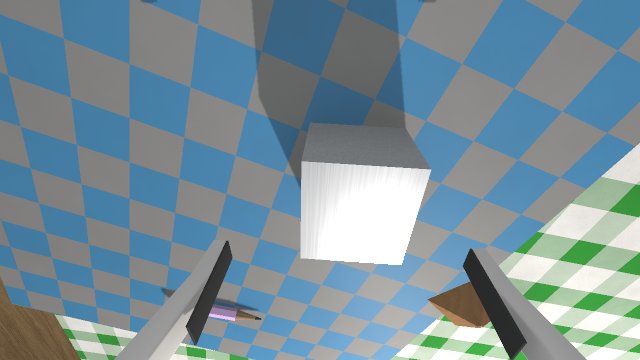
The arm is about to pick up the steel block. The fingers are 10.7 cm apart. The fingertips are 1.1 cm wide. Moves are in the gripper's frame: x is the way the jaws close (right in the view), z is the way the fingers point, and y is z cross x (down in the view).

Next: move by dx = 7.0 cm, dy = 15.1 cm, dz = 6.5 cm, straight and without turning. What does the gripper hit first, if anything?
The pyramid

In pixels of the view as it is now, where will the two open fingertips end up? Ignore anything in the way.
(352, 311) and (465, 315)

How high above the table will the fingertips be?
-0.3 cm

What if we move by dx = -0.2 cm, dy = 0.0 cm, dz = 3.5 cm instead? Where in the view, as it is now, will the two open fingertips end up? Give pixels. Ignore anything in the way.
(247, 203) and (435, 208)

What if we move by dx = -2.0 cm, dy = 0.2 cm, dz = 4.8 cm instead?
(224, 193) and (398, 197)

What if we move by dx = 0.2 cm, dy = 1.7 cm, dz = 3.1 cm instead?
(255, 229) and (438, 235)
